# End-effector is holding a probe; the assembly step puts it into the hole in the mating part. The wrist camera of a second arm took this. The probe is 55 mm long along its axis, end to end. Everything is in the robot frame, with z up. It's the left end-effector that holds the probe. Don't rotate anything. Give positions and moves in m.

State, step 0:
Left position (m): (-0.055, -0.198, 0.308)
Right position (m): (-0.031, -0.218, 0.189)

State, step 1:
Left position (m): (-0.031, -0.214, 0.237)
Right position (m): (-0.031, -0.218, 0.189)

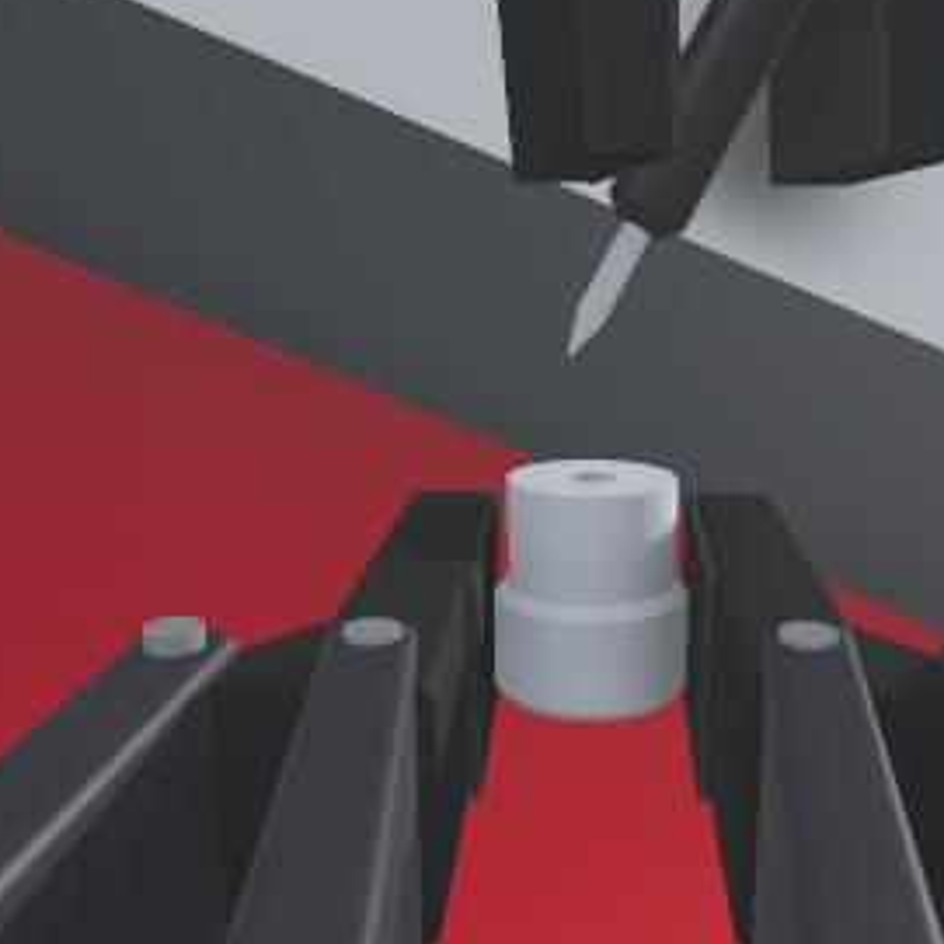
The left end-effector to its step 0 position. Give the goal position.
(-0.055, -0.198, 0.308)
